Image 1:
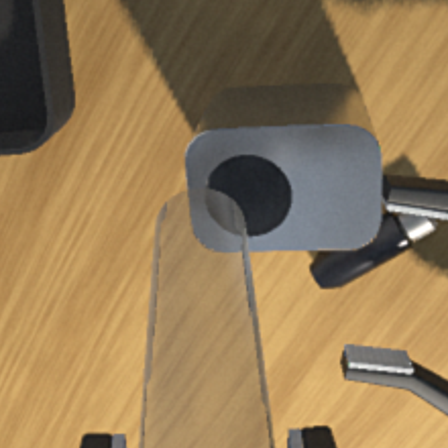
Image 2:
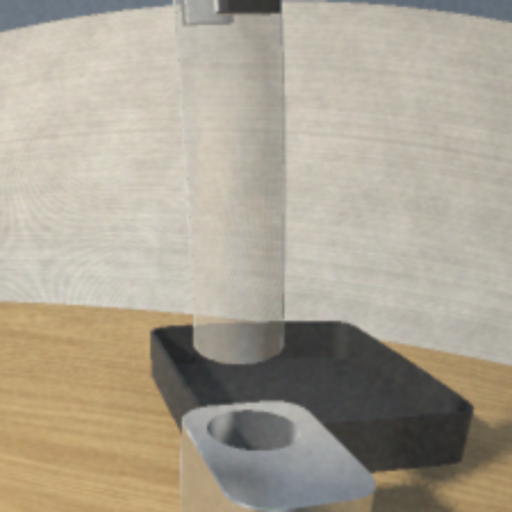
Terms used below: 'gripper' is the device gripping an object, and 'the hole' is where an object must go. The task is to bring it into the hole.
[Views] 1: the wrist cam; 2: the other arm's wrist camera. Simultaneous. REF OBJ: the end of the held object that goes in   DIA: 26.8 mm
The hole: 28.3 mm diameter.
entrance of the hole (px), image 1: [248, 196]
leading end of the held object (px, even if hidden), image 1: [200, 227]
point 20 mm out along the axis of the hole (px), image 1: [243, 218]
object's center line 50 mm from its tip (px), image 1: [203, 320]
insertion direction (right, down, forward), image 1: [0.11, -0.57, 0.81]
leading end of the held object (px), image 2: [238, 346]
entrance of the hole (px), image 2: [253, 429]
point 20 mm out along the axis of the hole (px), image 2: [257, 366]
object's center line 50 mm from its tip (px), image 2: [235, 184]
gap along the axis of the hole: 22 mm
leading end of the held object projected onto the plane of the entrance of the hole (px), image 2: [235, 412]
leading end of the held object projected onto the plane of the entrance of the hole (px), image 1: [208, 202]
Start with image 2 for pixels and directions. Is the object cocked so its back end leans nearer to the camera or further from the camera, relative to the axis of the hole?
nearer
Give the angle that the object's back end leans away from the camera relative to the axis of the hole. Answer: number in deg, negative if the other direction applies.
-9
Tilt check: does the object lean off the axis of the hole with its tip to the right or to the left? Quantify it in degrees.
right, 2°
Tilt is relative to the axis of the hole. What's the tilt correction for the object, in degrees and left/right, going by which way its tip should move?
2° left
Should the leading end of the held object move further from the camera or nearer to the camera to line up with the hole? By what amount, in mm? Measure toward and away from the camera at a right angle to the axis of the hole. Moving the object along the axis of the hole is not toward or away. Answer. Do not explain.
nearer, 12 mm
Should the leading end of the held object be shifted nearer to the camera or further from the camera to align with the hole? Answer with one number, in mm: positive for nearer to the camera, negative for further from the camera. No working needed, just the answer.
12
